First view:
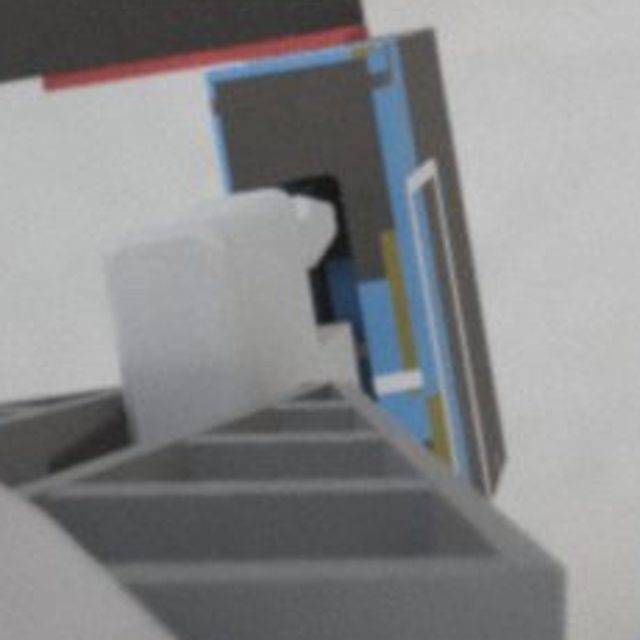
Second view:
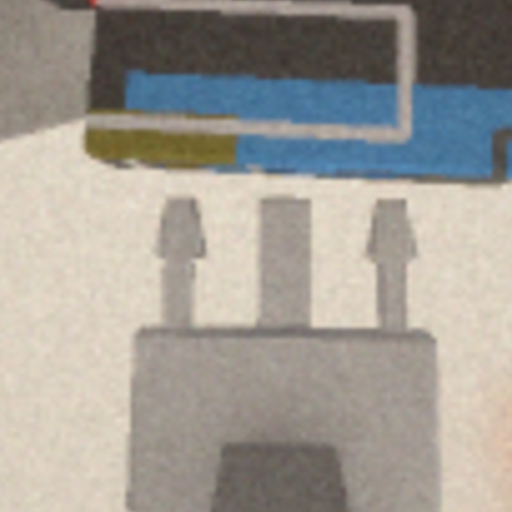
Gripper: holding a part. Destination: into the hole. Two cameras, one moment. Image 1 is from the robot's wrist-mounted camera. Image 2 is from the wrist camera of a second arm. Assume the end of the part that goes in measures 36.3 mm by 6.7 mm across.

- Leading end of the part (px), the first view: [324, 360]
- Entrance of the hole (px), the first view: [332, 347]
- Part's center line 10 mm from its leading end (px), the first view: [299, 384]
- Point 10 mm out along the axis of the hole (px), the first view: [309, 373]
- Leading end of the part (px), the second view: [285, 198]
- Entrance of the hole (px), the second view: [289, 172]
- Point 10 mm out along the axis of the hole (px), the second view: [286, 244]
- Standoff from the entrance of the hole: 4 mm
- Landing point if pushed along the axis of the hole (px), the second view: [287, 171]
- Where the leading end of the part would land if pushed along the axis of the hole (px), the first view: [332, 350]

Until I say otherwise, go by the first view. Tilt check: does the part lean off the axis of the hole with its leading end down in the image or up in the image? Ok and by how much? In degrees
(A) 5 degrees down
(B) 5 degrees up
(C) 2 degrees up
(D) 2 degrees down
D

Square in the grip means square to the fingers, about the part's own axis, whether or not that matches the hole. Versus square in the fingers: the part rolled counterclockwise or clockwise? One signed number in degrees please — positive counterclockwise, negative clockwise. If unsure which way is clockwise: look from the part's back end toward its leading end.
8
